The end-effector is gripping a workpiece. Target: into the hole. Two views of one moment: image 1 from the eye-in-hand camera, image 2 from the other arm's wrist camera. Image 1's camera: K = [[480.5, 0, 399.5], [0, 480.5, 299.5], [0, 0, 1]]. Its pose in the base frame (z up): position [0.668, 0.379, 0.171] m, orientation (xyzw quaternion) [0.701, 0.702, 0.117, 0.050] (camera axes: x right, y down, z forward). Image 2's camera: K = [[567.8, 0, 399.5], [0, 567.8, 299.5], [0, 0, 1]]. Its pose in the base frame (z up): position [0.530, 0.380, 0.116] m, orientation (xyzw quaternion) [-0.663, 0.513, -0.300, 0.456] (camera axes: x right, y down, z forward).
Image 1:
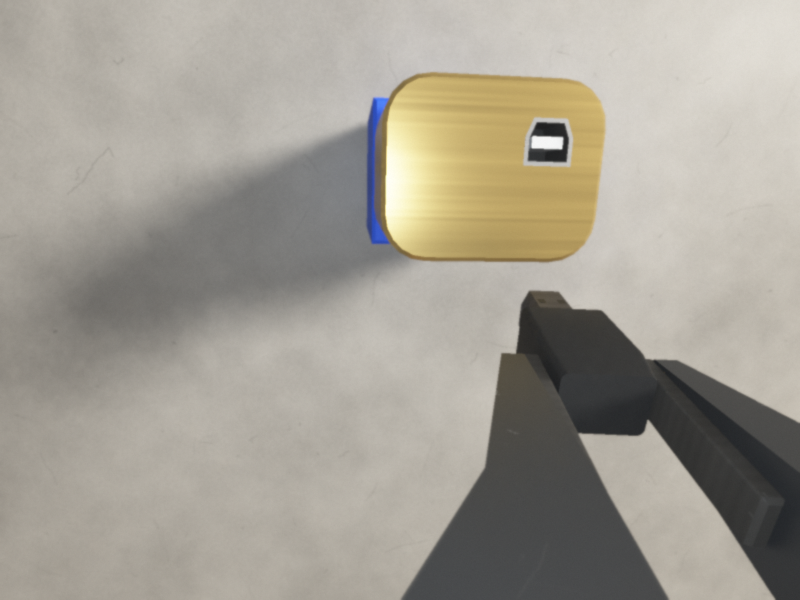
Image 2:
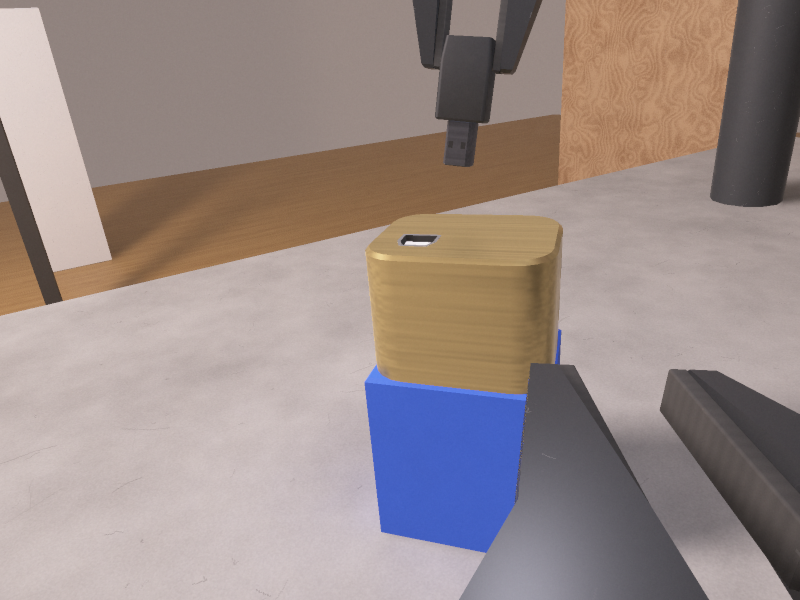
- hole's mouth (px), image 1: (548, 142)
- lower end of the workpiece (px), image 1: (541, 308)
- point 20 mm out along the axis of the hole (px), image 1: (597, 132)
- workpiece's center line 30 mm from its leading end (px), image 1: (595, 392)
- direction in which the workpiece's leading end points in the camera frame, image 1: [0.03, -0.37, 0.93]
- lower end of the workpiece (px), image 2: (457, 165)
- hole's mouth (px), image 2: (417, 240)
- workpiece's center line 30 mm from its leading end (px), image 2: (470, 51)
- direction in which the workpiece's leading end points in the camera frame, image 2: [-0.09, 0.95, 0.31]
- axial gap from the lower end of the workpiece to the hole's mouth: 12.1 mm
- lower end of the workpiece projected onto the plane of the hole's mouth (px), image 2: (458, 206)
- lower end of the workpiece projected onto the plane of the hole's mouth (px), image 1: (520, 294)
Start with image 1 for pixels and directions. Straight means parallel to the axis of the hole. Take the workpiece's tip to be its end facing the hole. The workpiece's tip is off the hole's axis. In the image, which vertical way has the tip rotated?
Up
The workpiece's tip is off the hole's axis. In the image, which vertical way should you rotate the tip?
Down
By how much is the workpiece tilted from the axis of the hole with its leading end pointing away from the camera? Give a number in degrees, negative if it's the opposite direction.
5.3
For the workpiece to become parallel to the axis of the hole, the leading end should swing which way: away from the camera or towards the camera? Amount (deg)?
towards, 5.3 degrees
